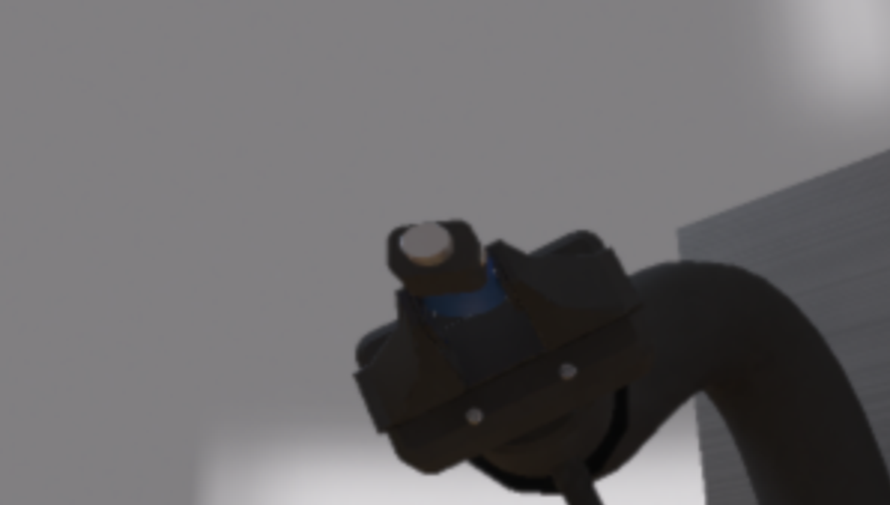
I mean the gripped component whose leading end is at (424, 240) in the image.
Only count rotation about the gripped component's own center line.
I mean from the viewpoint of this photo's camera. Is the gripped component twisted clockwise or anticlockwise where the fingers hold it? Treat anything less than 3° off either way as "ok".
Clockwise

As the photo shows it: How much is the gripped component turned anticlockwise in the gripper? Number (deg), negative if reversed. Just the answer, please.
-22

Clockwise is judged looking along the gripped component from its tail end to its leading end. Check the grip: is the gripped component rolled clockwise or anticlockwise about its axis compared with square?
Anticlockwise
